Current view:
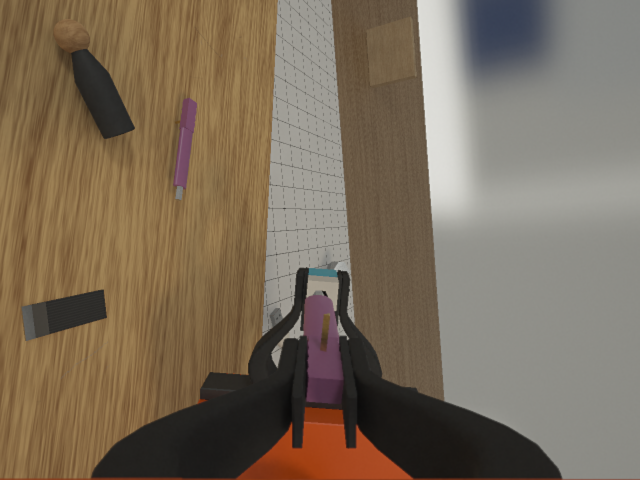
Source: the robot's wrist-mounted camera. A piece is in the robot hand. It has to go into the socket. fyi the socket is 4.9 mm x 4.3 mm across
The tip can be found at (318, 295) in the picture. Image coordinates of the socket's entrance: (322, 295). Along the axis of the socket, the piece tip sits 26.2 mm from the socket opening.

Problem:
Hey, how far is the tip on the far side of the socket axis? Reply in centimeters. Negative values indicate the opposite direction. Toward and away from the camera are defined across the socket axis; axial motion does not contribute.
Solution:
-0.82

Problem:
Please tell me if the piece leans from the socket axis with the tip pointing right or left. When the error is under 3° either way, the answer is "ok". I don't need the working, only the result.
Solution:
ok

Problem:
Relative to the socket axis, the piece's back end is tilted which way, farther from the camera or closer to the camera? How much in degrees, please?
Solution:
closer, 1°
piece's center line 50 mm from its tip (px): (322, 351)
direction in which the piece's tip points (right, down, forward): [-0.02, -0.14, 0.99]
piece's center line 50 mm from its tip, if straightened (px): (318, 354)
